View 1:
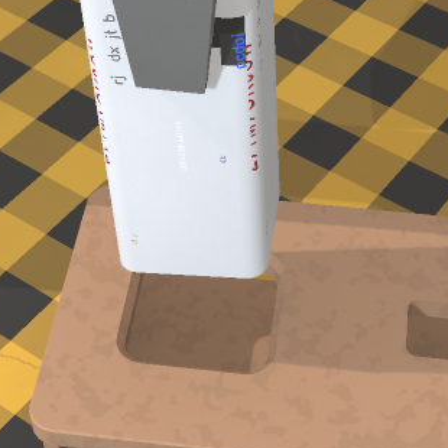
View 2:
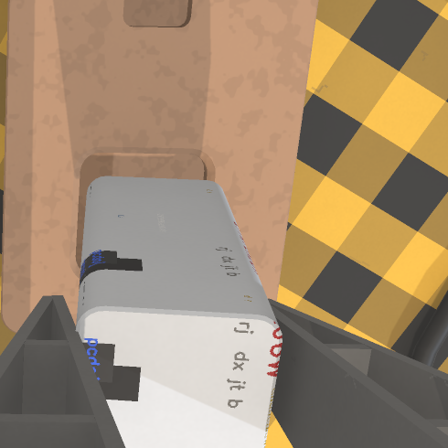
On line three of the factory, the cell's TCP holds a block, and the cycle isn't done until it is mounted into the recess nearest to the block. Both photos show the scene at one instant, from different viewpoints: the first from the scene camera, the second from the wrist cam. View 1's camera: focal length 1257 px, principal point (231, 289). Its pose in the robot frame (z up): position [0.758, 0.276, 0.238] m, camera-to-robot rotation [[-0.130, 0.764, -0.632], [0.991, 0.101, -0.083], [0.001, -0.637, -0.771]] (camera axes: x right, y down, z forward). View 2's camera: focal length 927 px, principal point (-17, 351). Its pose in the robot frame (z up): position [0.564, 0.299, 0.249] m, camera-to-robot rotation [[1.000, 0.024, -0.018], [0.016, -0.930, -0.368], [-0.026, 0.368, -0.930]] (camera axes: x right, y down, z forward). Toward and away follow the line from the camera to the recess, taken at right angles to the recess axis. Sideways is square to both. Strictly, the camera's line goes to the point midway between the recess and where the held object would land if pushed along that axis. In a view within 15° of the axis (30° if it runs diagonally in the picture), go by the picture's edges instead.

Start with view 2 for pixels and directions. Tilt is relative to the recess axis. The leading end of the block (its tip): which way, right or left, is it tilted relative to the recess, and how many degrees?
Right, 7°
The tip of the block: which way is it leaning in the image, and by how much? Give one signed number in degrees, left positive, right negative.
-7°
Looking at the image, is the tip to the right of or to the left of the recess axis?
Left
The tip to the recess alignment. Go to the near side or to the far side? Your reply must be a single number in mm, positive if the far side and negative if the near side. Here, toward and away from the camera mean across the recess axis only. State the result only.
0.6
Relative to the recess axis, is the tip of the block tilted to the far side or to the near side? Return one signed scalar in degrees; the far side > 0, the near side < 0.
0
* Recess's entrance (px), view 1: (203, 305)
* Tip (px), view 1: (202, 227)
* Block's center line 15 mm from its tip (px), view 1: (196, 166)
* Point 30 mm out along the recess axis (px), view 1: (200, 206)
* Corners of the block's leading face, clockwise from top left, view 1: (146, 179), (278, 185), (263, 279), (120, 271)
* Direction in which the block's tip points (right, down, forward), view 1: [0.05, 0.71, 0.70]
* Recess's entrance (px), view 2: (141, 217)
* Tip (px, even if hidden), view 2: (150, 242)
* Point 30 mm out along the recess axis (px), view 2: (160, 251)
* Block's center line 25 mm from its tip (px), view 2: (156, 285)
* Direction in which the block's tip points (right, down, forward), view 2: [0.12, -0.42, 0.90]
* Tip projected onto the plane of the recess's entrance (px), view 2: (136, 217)
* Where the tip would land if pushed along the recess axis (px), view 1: (204, 301)
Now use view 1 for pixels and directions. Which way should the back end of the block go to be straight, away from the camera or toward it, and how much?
Toward the camera, 6 degrees.
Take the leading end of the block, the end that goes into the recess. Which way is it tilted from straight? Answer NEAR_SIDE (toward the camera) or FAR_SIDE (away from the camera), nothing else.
NEAR_SIDE
